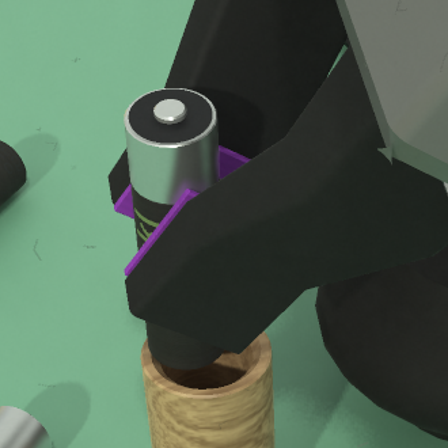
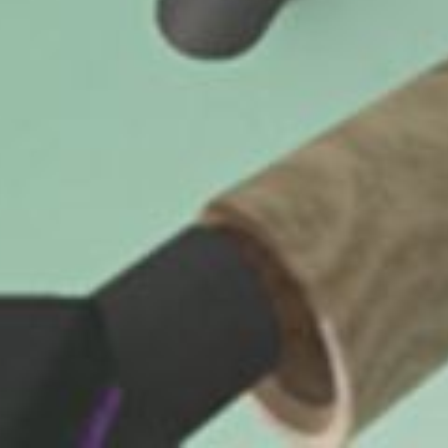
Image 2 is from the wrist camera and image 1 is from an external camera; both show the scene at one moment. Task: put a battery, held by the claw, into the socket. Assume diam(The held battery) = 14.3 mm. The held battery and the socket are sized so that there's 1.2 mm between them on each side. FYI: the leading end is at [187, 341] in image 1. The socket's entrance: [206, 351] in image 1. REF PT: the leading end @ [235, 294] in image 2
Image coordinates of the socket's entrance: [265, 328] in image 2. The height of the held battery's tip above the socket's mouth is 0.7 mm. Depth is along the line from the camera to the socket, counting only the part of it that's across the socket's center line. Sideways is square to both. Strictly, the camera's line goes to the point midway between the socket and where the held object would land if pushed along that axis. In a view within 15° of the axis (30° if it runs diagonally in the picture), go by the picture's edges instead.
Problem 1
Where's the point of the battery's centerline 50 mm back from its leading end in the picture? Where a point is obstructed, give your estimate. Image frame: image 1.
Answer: [170, 115]

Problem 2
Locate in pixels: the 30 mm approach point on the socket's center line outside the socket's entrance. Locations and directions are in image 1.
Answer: [195, 215]

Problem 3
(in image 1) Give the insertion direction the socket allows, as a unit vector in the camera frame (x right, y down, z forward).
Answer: [0.03, 0.67, 0.74]

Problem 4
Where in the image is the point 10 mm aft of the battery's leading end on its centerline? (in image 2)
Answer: [123, 377]

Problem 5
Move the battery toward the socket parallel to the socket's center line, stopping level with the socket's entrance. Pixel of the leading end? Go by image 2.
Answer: [243, 289]

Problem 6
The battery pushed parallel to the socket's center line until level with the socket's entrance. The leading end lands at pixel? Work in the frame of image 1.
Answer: [187, 344]

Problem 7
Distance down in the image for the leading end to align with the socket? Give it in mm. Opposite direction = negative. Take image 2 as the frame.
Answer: 3.8

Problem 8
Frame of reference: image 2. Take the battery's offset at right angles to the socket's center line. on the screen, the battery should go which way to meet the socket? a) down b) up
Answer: a

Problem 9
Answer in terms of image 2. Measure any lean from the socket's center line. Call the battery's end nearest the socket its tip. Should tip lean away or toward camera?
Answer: away

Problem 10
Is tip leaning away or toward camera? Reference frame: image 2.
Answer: toward

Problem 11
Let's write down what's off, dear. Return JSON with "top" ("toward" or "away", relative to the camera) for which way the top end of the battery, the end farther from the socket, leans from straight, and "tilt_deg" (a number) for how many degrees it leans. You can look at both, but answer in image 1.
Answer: {"top": "toward", "tilt_deg": 5}

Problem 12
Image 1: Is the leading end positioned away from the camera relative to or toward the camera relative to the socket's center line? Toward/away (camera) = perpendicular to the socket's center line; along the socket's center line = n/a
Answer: Away
